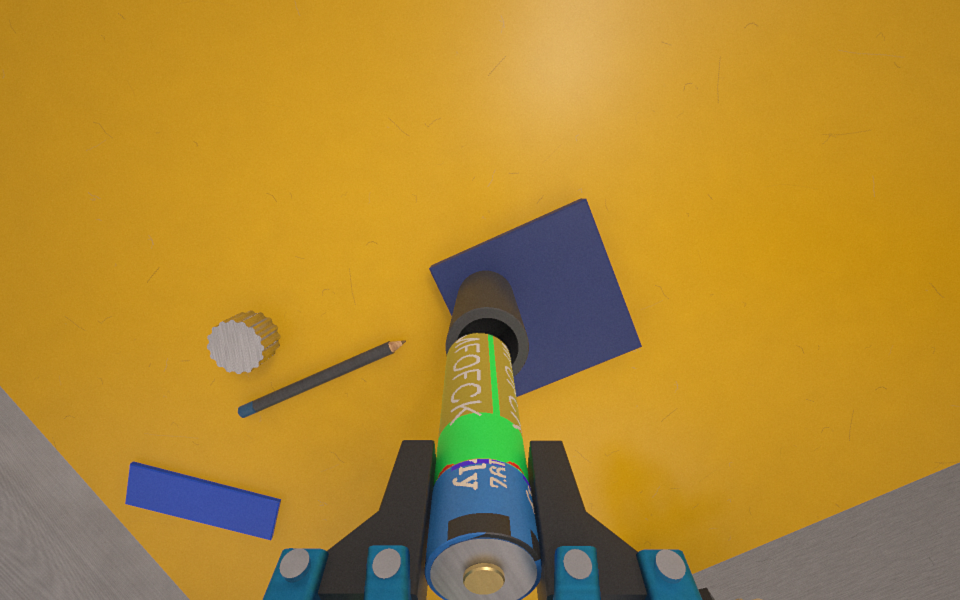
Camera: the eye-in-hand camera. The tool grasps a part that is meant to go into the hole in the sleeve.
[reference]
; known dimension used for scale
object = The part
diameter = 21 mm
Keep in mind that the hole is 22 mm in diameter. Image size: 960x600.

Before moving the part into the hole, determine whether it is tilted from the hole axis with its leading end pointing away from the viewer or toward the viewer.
toward
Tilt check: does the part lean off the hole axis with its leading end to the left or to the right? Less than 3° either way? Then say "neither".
neither
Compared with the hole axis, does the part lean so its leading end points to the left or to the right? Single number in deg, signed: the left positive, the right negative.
1
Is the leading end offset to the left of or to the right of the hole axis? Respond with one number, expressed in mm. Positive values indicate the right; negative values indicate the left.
-3.0
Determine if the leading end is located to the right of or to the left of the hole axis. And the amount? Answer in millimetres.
3.0 mm left
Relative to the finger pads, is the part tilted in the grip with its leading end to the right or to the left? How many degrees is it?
1° left
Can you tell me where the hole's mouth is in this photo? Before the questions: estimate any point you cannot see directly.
(487, 347)
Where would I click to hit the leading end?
(478, 360)
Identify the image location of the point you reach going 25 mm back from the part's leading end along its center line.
(479, 410)
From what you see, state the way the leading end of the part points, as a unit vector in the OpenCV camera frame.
[-0.02, -0.41, 0.91]
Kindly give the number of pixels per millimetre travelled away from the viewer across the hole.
2.7
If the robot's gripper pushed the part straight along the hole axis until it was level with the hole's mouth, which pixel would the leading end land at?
(478, 350)
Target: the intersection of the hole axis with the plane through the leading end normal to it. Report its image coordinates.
(487, 358)
